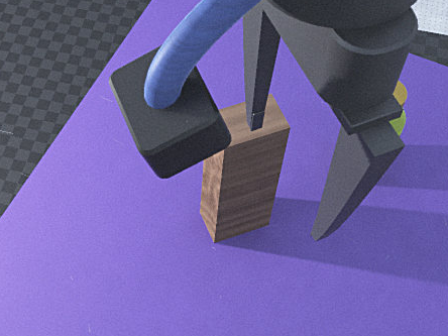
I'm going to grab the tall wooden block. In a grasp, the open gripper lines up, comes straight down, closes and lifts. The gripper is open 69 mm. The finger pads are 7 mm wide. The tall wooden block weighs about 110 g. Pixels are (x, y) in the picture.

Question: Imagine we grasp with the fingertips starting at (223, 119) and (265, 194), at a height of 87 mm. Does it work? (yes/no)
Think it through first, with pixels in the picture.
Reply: Way in: clear.
The fingers overlap it by 42 mm from their tips.
Width at the pads: 29 mm
Once gripped, the pads press on it head-on.
Weight: about 110 g
Center of mass: (240, 174), 1 mm horizontally from the middle of where it's gripped
The pads can hold that.
Answer: yes
